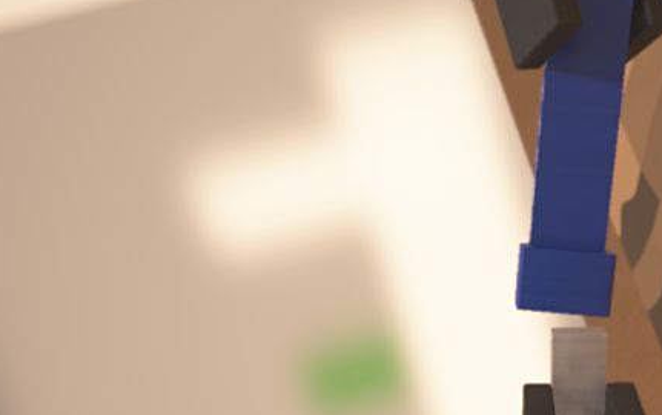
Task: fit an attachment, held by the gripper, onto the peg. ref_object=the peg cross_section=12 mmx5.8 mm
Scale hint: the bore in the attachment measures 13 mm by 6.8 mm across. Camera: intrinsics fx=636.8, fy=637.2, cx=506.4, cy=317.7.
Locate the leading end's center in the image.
(559, 308)

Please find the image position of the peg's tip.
(578, 330)

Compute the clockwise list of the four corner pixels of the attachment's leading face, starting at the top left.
(513, 300), (600, 307), (610, 318), (515, 310)

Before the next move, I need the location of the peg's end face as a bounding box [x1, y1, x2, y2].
[550, 327, 607, 334]

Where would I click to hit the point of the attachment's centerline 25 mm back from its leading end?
(571, 193)

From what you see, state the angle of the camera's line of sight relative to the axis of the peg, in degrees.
75

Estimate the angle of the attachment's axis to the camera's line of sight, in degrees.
81

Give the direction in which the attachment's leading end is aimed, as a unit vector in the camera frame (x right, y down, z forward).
[-0.08, 0.98, 0.18]

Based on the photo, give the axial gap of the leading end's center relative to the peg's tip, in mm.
5.1

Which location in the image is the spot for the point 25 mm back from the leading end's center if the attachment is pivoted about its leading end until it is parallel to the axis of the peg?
(562, 192)

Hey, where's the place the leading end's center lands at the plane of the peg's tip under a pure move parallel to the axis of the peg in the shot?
(559, 331)

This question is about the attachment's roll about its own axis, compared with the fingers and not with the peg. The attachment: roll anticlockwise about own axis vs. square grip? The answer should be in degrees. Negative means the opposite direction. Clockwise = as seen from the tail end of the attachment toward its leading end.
-31

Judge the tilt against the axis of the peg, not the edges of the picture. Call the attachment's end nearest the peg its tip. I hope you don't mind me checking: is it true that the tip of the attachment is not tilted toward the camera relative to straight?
No

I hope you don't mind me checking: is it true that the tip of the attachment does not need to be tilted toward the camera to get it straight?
Yes

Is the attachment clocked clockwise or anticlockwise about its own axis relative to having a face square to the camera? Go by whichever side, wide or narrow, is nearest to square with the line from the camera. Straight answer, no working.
anticlockwise
